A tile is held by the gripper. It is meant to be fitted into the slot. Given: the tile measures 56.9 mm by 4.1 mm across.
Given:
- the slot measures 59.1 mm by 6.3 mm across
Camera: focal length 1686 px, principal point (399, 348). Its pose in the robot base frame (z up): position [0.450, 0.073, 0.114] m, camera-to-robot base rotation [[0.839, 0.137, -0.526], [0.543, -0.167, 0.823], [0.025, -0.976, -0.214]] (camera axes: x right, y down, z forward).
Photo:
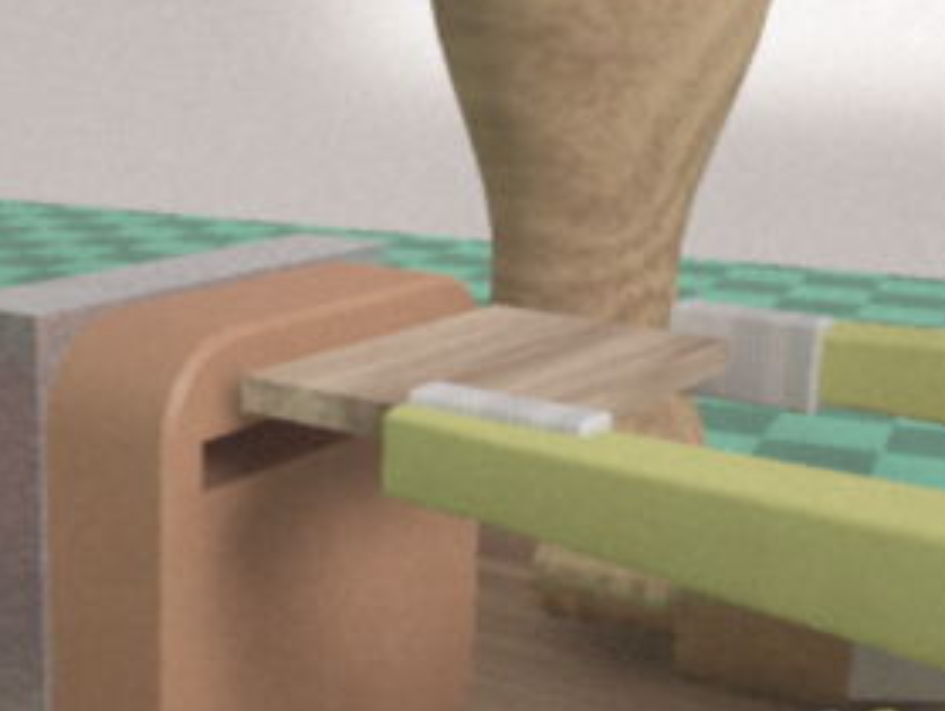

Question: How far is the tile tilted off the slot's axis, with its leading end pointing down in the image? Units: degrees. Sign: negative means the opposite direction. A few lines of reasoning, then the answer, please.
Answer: Leading end at (381, 351)
30 mm back along its center line: (587, 387)
If it were straight, that would be at (589, 386)
The difference has a component of 1.6 px down in the image
At about 8.34 px/mm, that's 1.6 / 8.34 = 0.2 mm
Its back end leans asin(0.2 / 30) = 0° that way
Answer: 0
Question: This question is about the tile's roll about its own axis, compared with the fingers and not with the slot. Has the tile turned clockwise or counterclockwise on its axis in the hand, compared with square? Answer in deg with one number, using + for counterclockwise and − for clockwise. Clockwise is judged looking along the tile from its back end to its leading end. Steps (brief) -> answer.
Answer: Across its leading end, its midline runs from (380, 367) to (381, 336)
Square in the fingers, that would run from (380, 367) to (381, 336)
So it's rolled about 0°
Answer: 0
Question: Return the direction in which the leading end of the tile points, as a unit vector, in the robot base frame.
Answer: [-1.00, 0.02, 0.00]
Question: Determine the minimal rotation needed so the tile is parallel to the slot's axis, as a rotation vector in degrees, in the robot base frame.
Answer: [0, 0, 1]
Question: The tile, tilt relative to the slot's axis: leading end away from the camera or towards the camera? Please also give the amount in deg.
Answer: 1° away
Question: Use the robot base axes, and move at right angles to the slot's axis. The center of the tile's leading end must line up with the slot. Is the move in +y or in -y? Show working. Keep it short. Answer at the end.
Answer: Move down in the image ≈ 9.0 mm, along [0.00, -0.28, -0.96]
Move away from the camera ≈ -0.1 mm, along [0.00, 0.96, -0.28]
y: 9.0 × -0.28 + -0.1 × 0.96 = -2.6 mm
Answer: -y
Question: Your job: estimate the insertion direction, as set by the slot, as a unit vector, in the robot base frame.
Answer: [-1.00, 0.00, 0.00]
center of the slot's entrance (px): (347, 416)
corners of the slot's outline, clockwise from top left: (201, 441), (463, 354), (462, 397), (201, 493)
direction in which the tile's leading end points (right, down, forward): [-0.83, -0.14, 0.54]
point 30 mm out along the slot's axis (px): (551, 455)
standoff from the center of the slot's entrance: 3.3 mm
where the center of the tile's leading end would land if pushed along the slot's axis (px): (359, 348)
